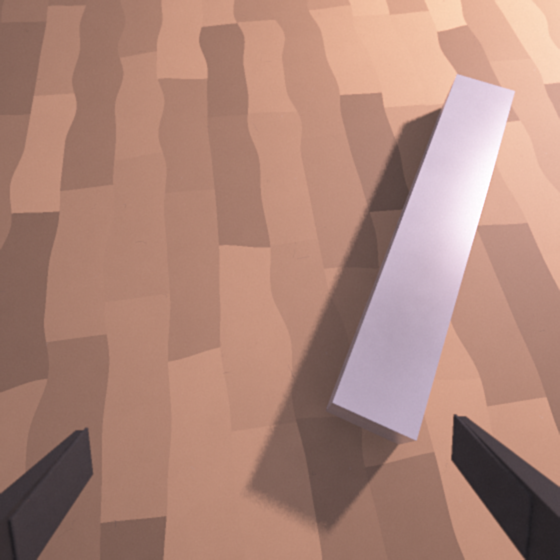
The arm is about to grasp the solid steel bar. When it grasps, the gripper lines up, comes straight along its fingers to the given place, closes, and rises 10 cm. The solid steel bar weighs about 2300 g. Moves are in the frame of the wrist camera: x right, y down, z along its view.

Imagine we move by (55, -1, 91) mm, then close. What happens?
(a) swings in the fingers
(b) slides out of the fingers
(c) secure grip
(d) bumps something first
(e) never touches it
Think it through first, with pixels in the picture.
Open fingertips: (279, 375) and (483, 368)
Their height above the table: 12 mm
Way in: clear.
The fingers overlap it by 26 mm from their tips.
Width at the pads: 56 mm
Once gripped, the pads press on it about 15° from head-on.
Weight: about 2300 g
Center of mass: (432, 230)
That's more twist than the pads can resist.
Answer: a
